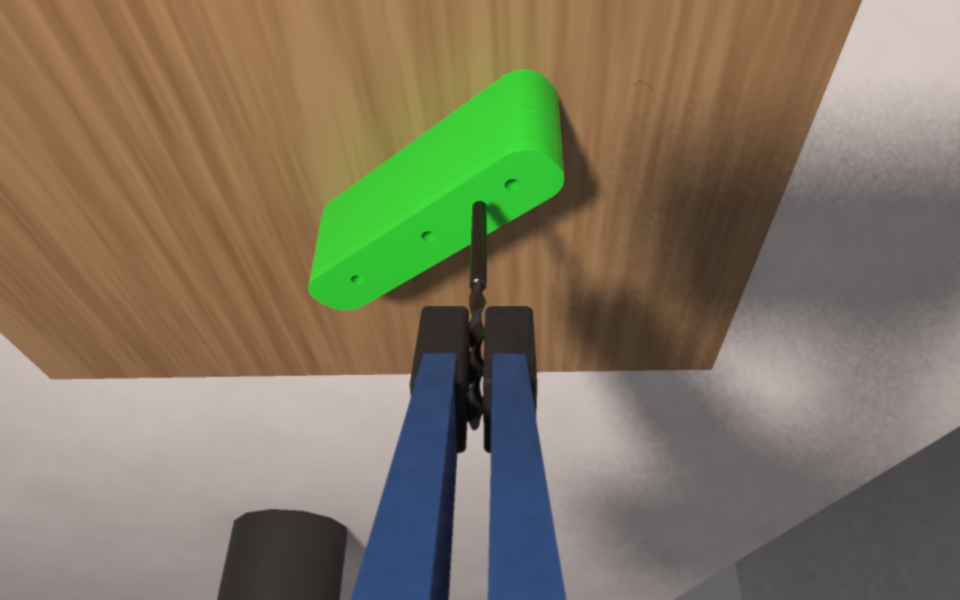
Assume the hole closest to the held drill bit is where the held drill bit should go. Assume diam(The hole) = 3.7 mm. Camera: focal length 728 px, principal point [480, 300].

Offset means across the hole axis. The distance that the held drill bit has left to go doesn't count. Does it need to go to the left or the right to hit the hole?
right
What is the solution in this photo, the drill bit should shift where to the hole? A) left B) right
B
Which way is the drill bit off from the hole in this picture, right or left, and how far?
Left, 6.9 mm
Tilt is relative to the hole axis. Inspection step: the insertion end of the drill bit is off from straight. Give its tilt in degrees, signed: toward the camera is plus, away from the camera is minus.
-13°
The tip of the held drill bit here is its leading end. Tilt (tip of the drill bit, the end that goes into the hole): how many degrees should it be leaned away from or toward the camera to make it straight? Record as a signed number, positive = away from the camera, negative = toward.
-13°
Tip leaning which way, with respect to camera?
Away from the camera.
